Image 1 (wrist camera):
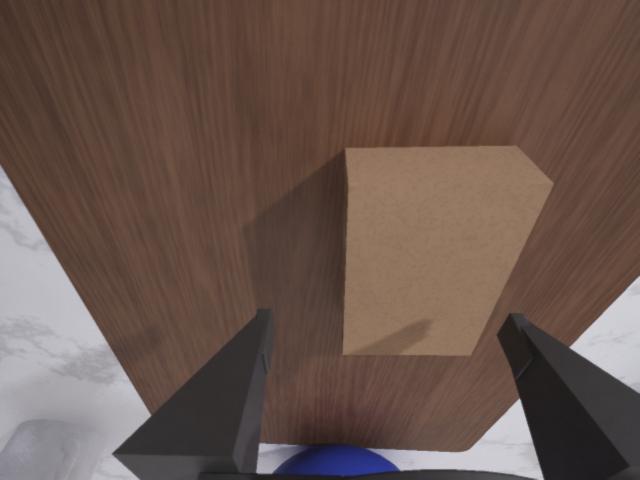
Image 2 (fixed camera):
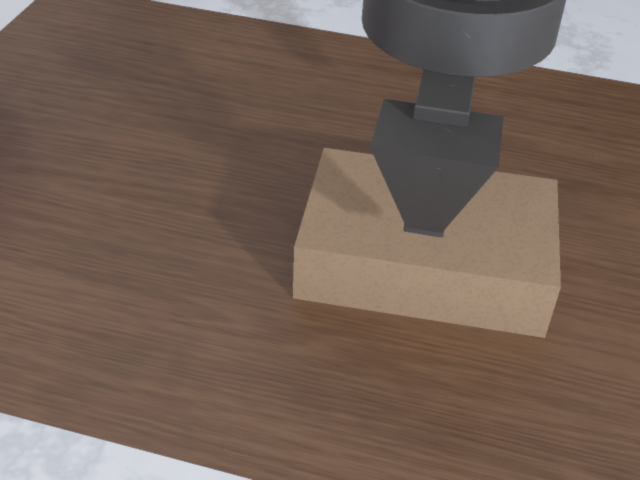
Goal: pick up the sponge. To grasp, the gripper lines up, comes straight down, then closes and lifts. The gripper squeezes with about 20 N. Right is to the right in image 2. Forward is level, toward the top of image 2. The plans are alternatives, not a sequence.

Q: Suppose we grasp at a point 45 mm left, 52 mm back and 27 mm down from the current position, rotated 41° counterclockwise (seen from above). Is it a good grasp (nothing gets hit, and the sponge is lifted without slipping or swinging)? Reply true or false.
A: false

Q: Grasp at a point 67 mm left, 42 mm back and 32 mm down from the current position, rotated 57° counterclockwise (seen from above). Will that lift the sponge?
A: No

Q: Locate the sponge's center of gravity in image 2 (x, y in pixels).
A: [428, 237]

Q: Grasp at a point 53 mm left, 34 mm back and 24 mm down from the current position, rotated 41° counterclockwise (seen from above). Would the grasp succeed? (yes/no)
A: no

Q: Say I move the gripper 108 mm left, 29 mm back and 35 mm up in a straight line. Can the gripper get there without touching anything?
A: Yes

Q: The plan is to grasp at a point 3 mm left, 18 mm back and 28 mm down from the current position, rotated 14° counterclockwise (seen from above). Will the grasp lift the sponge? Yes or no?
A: Yes

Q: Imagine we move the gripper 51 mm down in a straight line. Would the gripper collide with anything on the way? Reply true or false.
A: true

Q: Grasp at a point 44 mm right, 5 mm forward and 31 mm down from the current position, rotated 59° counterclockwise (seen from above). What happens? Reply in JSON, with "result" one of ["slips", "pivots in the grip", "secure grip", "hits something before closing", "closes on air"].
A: {"result": "slips"}

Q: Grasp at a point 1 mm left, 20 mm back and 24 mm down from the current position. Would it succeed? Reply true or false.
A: true

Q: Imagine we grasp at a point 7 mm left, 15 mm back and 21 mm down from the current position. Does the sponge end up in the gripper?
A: Yes
